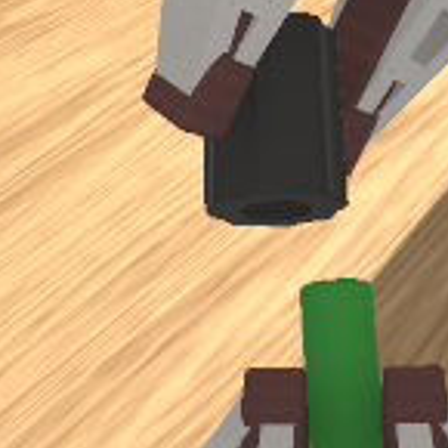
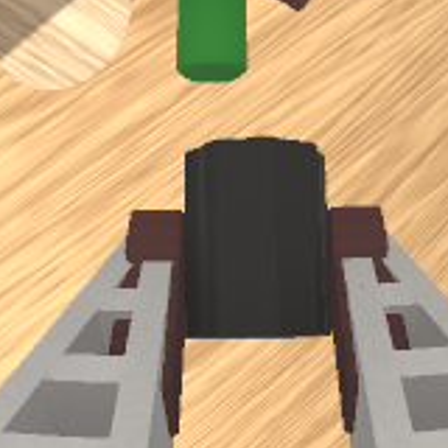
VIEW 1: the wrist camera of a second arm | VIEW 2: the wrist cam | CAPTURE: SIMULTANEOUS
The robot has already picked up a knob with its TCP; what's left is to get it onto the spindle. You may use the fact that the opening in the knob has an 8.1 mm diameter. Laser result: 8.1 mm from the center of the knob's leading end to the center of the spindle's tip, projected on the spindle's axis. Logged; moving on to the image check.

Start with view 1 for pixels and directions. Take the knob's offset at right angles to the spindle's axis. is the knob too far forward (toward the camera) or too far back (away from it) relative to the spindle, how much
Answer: too far forward, 1.0 mm
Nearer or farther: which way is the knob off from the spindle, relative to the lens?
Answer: Nearer
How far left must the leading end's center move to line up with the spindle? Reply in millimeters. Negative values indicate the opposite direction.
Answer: -5.8
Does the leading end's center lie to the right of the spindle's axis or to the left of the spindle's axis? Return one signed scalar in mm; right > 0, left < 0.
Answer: -5.8
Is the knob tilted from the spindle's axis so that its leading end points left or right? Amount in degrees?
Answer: 0°
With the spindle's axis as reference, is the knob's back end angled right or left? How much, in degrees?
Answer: 0°
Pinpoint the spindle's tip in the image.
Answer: (335, 284)
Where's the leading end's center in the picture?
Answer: (276, 210)
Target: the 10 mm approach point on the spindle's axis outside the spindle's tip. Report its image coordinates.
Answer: (329, 194)
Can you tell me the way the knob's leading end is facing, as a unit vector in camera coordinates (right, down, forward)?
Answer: [0.08, 0.94, -0.34]
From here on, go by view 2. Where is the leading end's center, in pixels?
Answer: (254, 153)
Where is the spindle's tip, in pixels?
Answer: (211, 73)
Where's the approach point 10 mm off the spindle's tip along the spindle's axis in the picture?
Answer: (211, 162)
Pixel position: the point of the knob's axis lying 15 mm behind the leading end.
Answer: (257, 289)
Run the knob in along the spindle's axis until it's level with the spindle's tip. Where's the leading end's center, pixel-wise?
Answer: (253, 83)
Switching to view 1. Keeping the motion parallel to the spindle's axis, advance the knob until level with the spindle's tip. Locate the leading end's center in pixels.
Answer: (280, 285)
